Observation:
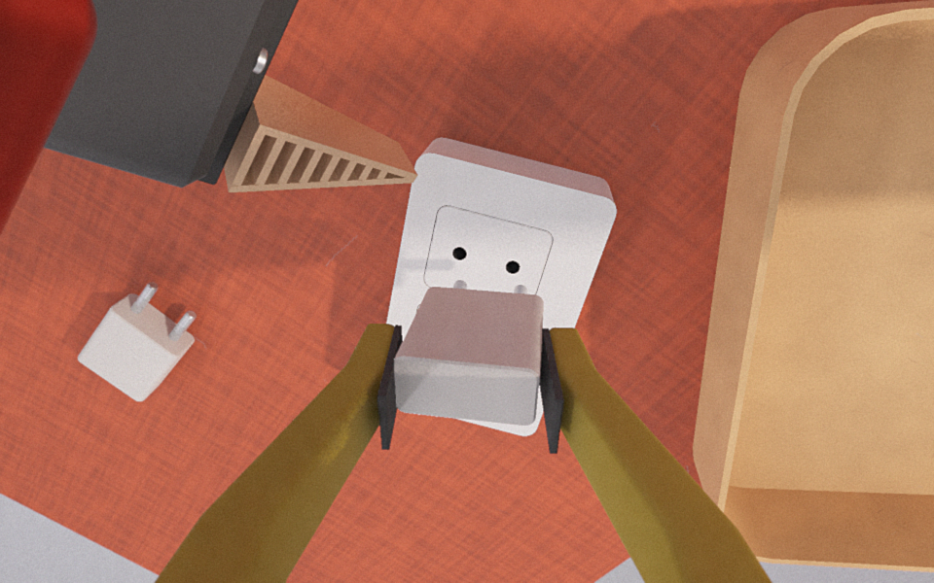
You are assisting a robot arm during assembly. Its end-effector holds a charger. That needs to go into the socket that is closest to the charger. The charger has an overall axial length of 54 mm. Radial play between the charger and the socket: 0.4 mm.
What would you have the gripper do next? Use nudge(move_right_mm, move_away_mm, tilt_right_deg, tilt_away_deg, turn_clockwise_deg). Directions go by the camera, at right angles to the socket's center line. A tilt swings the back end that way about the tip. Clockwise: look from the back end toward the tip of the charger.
nudge(-3.3, 0.2, 1, 0, 12)

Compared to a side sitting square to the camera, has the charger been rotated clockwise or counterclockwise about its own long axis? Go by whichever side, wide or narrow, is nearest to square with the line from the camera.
counterclockwise
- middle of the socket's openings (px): [486, 260]
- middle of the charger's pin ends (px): [490, 287]
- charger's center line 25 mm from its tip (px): [480, 328]
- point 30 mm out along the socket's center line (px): [476, 301]
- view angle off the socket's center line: 25 degrees
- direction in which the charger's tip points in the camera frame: [0.15, -0.45, 0.88]
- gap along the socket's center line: 20 mm
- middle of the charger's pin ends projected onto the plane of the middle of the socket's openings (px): [495, 261]
